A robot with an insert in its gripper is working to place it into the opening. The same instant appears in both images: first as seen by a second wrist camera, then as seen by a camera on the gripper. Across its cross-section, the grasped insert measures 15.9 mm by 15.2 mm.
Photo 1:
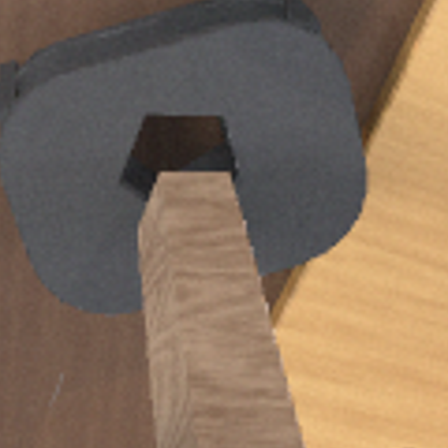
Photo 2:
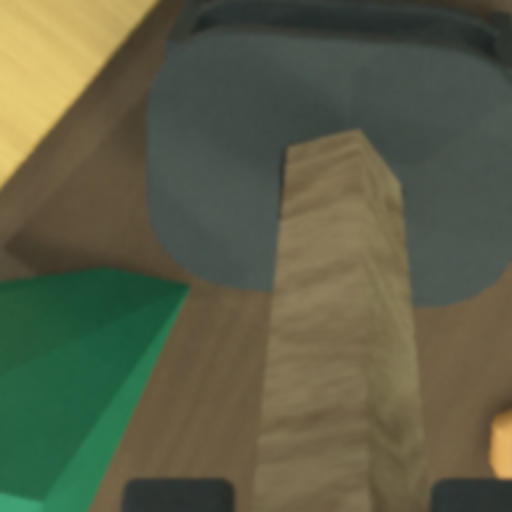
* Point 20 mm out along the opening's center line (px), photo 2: x=325, y=266
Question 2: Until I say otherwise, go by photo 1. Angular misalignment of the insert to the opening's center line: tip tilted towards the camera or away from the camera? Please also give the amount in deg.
Towards, 1°
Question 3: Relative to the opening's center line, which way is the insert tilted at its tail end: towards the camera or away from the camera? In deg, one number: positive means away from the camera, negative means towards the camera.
1
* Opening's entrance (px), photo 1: x=181, y=165
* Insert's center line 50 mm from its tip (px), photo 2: x=335, y=425
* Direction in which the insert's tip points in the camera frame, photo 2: [0.08, -0.34, 0.94]
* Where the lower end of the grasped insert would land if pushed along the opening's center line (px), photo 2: x=340, y=158
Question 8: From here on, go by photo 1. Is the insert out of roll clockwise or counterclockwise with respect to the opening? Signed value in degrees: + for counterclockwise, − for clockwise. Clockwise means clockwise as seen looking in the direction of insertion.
2
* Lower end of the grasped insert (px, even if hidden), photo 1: x=192, y=211
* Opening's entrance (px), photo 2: x=335, y=188
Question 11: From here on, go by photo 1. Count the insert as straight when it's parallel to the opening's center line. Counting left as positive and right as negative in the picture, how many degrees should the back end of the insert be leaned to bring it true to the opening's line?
-3°
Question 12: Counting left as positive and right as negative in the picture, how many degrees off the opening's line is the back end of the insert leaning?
3°
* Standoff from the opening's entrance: 6.1 mm
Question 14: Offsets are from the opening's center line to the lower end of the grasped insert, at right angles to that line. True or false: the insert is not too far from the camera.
False
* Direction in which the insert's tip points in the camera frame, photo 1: [-0.08, -0.35, 0.93]
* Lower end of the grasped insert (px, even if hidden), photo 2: x=337, y=178
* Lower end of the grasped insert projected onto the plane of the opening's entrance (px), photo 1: x=186, y=194
